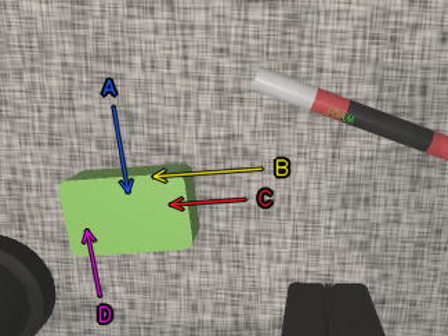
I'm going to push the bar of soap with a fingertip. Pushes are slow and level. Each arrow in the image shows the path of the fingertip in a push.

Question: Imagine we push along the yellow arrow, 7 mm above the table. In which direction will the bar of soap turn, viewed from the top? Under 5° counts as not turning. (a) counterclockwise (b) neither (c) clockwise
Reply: a
